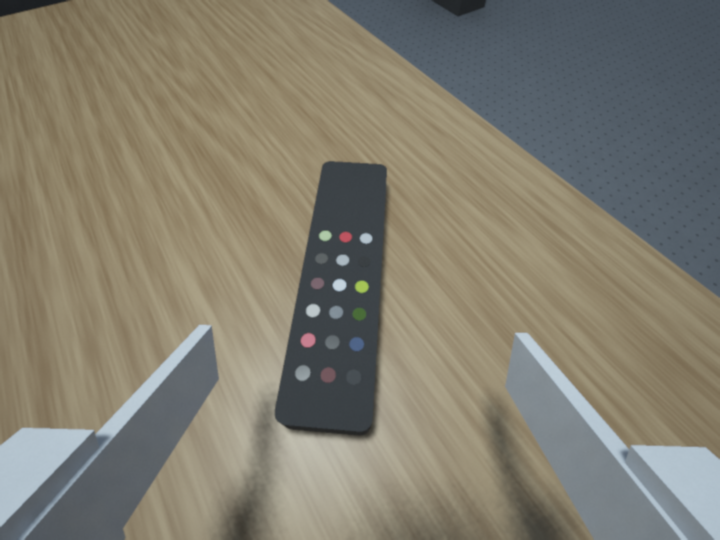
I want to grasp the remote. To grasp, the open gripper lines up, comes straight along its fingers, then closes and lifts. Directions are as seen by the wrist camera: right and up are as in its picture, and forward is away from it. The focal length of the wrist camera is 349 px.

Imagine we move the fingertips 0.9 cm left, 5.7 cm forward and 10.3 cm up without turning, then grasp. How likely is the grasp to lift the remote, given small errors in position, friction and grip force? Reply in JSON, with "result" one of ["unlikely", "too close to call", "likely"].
{"result": "unlikely"}
